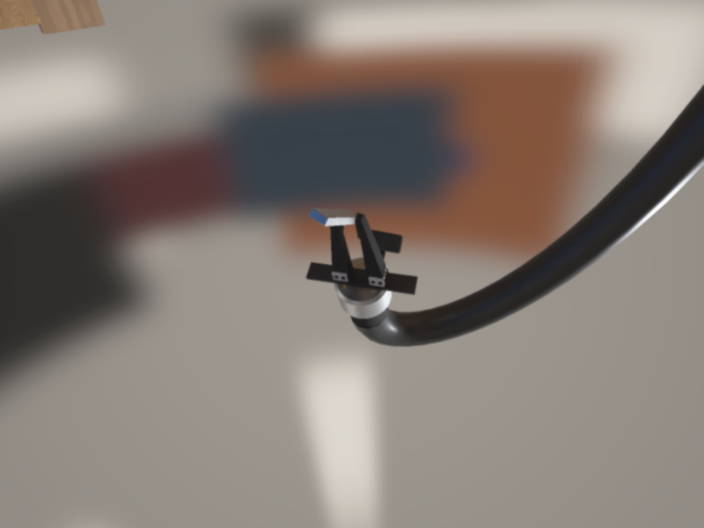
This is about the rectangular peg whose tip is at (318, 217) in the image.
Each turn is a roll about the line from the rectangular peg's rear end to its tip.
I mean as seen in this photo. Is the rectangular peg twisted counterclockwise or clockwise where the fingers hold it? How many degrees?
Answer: clockwise, 23.3 degrees

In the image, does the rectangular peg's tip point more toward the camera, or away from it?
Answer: toward

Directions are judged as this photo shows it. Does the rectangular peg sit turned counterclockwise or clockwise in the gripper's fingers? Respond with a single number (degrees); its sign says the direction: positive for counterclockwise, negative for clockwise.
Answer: -23.3
